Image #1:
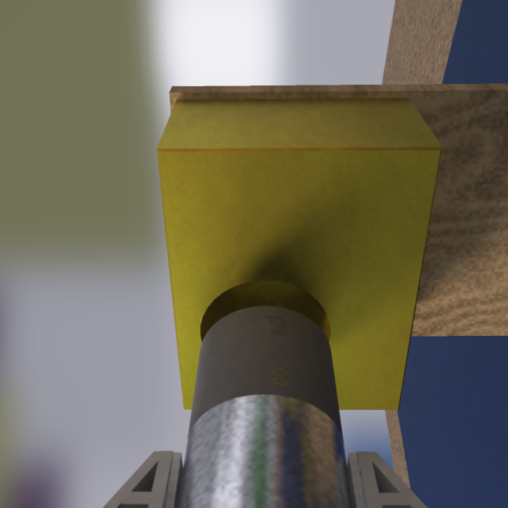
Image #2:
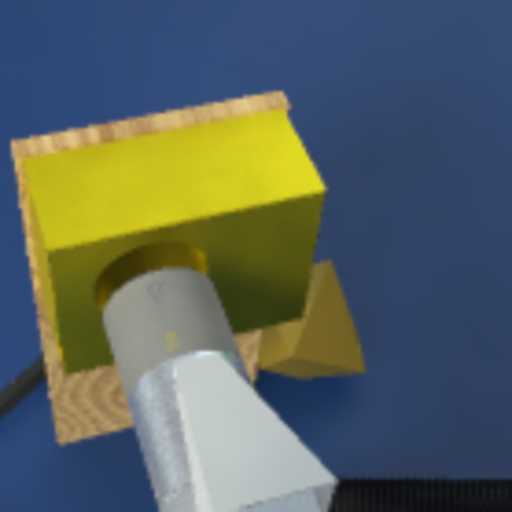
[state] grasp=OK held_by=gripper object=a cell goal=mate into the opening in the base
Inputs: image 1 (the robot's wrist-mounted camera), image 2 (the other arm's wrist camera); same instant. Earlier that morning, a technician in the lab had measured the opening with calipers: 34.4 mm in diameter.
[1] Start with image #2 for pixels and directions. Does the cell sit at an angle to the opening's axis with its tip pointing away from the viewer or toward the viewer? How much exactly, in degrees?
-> 0°

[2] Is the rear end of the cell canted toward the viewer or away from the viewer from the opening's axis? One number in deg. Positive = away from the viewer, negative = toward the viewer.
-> 0
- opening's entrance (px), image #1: (265, 334)
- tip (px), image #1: (265, 357)
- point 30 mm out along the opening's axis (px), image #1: (265, 421)
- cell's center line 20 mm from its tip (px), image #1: (265, 418)
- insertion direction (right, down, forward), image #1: [0.01, -0.53, 0.85]
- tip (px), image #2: (159, 305)
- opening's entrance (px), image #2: (151, 281)
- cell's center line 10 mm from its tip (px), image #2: (168, 332)
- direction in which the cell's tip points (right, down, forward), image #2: [-0.29, -0.71, 0.64]
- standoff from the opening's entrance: 0.0089 m
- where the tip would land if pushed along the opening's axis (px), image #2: (150, 281)
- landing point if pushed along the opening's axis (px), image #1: (265, 334)
